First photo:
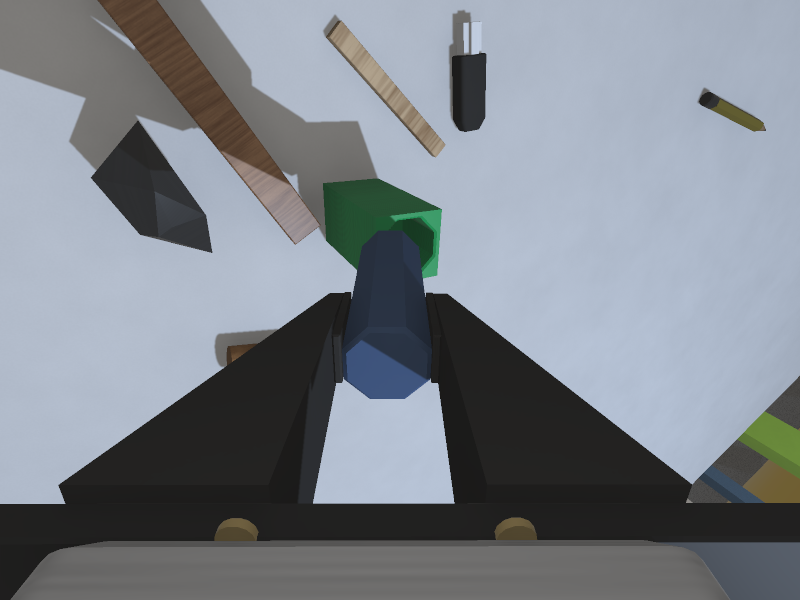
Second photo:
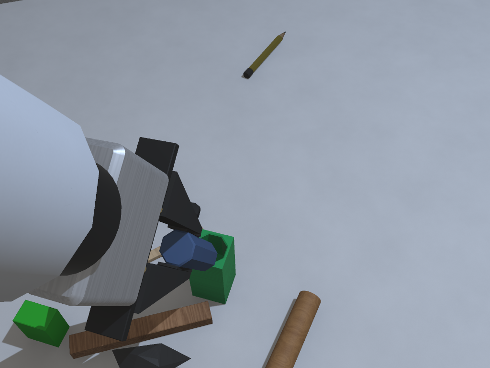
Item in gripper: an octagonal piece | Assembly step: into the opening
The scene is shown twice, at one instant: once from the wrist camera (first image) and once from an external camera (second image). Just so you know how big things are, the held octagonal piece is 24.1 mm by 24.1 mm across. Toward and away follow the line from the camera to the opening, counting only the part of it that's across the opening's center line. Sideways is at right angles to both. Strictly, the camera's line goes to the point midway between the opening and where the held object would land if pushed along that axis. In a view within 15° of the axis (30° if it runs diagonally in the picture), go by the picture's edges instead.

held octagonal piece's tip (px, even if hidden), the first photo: (390, 256)
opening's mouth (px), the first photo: (408, 248)
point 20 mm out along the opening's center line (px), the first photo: (431, 264)
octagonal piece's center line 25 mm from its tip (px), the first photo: (389, 281)
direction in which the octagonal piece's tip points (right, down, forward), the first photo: [-0.01, -0.47, 0.88]
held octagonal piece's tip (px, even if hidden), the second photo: (202, 255)
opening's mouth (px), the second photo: (209, 248)
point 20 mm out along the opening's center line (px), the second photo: (208, 235)
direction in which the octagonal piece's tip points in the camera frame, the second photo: [0.14, 0.21, 0.97]
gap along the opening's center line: 8 mm
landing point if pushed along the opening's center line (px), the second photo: (203, 260)
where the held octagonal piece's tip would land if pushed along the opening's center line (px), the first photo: (382, 250)
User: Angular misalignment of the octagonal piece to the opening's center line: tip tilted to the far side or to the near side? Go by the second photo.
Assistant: far side
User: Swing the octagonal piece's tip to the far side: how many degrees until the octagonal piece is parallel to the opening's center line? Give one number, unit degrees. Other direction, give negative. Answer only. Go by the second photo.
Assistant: -25
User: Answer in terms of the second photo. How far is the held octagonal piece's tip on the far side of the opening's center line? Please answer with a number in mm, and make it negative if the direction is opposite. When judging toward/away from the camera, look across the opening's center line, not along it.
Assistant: -11
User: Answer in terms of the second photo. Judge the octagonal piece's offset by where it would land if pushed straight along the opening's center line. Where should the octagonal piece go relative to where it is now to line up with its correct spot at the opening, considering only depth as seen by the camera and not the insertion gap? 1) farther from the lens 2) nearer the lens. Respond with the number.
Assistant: 1
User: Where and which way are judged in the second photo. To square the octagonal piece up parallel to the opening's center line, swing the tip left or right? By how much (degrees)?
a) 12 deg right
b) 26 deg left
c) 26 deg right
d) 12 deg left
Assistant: d
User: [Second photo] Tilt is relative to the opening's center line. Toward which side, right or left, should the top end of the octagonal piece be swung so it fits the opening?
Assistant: right
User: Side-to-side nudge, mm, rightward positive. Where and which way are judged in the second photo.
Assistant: 7 mm
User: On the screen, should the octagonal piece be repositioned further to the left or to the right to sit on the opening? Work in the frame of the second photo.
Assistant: It should be repositioned further to the right.
